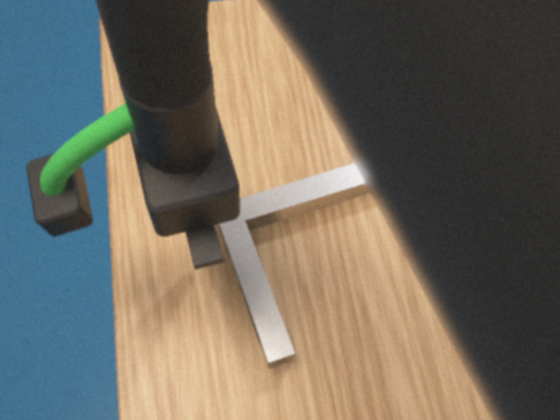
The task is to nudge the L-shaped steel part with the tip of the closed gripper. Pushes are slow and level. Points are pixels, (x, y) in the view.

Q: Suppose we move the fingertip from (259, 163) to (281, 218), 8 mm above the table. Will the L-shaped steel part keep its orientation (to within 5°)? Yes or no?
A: Yes
